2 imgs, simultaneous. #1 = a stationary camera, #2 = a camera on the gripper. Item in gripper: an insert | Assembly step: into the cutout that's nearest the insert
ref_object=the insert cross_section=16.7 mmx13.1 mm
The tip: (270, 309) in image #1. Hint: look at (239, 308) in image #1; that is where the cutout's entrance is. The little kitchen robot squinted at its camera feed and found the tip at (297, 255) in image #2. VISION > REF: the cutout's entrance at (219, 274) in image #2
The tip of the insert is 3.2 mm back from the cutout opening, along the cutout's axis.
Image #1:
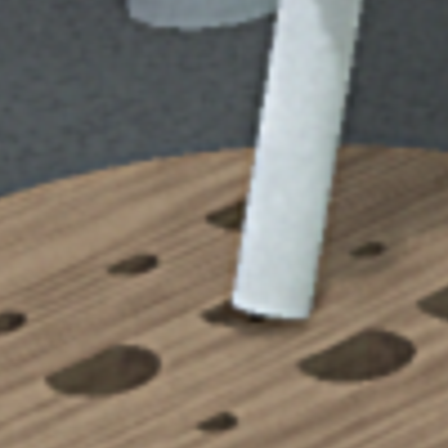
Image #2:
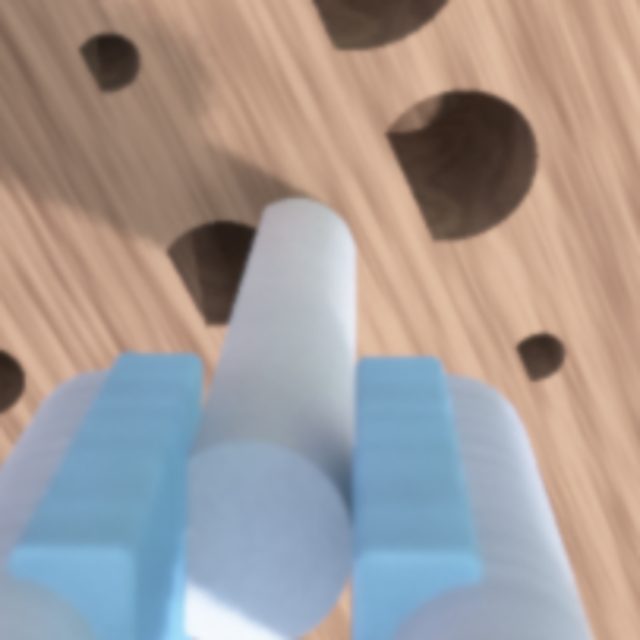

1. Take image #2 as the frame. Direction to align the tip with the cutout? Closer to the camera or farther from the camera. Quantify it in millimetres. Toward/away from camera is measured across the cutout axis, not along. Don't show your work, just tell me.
farther, 1.9 mm

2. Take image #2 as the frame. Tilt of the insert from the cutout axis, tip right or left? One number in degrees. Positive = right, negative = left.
7

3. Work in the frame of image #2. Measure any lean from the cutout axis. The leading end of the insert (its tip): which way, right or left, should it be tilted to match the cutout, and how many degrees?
Left, 7°

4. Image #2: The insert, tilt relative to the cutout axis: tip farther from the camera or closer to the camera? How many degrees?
farther, 21°

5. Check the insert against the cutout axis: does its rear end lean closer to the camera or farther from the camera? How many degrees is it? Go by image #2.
closer, 21°

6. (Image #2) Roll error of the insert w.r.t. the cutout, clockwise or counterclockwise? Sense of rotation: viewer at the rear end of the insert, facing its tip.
clockwise
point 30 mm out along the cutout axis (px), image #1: (224, 179)
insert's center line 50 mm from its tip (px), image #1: (308, 73)
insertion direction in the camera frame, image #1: [0.11, 0.84, 0.53]
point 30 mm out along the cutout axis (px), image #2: (244, 403)
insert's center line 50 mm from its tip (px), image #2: (279, 360)
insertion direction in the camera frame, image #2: [-0.18, -0.35, 0.92]
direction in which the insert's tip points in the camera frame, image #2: [0.00, -0.03, 1.00]
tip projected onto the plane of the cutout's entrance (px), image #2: (293, 243)
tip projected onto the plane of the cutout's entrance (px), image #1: (272, 323)

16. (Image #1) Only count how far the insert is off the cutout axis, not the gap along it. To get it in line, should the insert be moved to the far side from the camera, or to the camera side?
To the far side from the camera, 9.5 mm.

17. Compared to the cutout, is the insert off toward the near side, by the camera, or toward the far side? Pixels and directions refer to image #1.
Toward the near side, 9.5 mm.
